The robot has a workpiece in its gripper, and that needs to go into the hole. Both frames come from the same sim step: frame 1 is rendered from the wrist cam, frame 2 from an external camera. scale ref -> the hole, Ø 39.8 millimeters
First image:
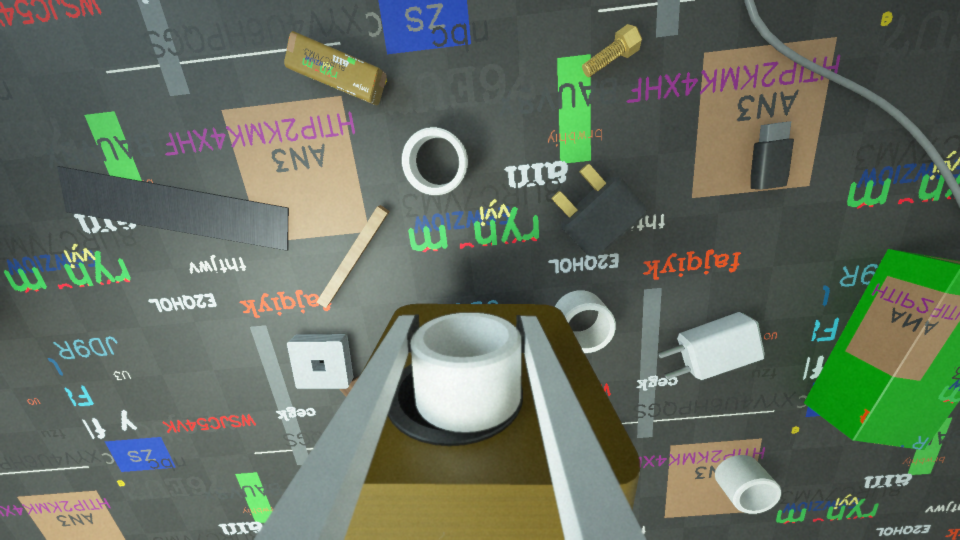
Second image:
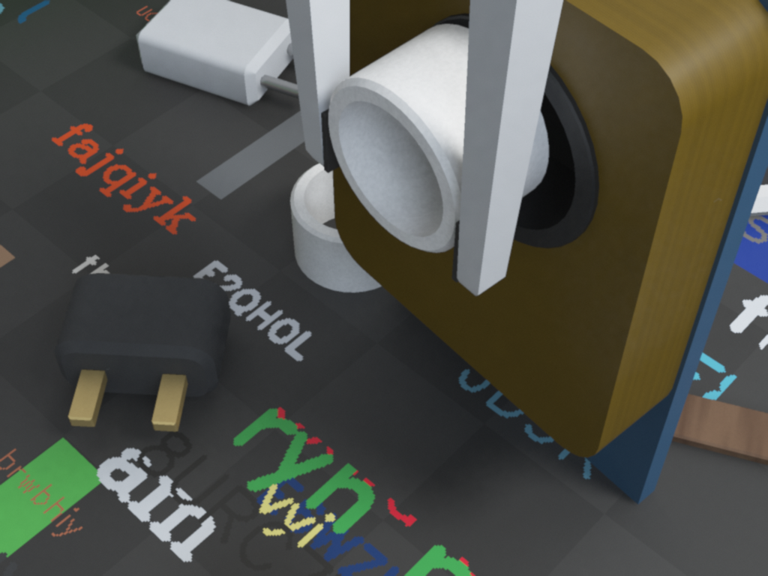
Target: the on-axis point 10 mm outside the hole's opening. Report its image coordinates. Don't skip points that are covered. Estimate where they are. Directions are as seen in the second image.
(458, 161)
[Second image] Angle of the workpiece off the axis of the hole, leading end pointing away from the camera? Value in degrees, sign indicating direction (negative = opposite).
0
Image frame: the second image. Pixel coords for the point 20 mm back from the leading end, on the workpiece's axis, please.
(400, 163)
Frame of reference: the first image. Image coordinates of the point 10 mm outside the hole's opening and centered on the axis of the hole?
(454, 364)
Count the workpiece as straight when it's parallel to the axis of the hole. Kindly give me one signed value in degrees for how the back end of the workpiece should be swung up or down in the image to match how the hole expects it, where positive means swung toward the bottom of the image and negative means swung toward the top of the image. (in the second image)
-2°
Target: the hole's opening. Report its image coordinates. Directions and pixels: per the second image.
(497, 137)
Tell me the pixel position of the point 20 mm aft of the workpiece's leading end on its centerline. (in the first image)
(466, 341)
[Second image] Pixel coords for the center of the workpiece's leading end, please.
(477, 112)
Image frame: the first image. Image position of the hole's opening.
(454, 388)
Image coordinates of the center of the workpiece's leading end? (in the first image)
(468, 393)
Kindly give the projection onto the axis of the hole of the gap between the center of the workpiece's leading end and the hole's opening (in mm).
1 mm
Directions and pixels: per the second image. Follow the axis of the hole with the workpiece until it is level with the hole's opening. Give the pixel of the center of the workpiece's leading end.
(480, 110)
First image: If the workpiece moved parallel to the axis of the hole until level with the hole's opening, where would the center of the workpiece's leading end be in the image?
(468, 395)
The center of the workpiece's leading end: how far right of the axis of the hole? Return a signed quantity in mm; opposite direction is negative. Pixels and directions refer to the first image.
5
